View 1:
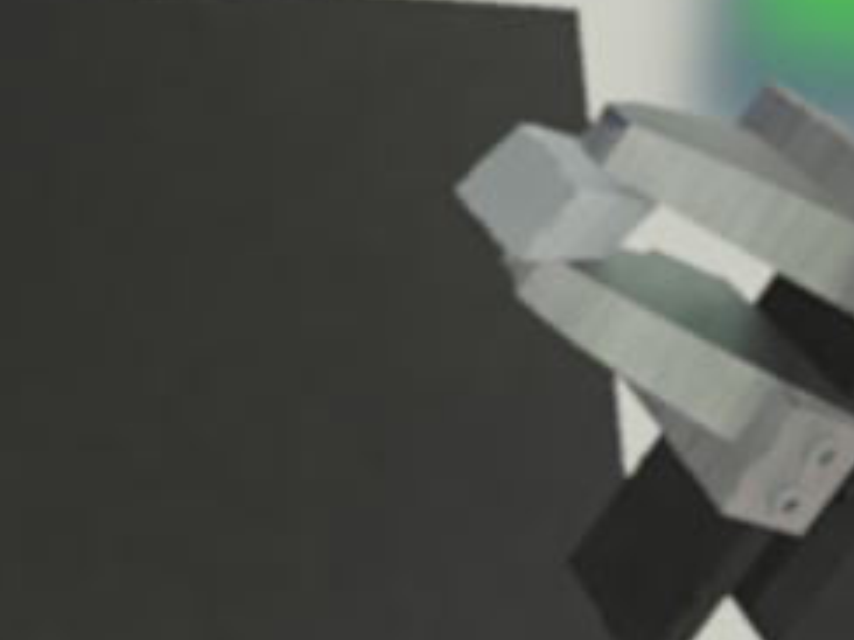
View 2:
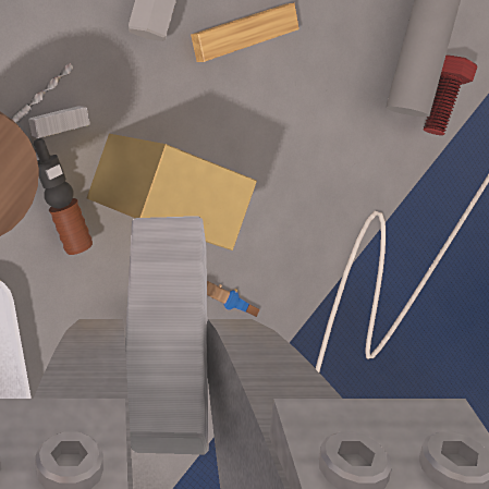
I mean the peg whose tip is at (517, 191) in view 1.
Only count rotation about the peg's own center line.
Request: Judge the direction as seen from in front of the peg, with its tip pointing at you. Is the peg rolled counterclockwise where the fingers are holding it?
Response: no
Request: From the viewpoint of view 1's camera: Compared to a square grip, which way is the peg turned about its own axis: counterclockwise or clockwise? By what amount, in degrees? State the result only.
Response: 10 deg clockwise
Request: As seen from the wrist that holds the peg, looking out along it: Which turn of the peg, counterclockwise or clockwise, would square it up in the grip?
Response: clockwise
